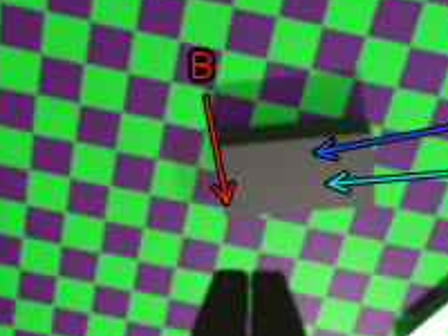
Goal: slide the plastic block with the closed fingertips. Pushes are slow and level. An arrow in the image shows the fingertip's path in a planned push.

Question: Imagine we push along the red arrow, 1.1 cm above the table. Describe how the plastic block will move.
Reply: It slides, and turns counterclockwise by about 40° (seen from above).
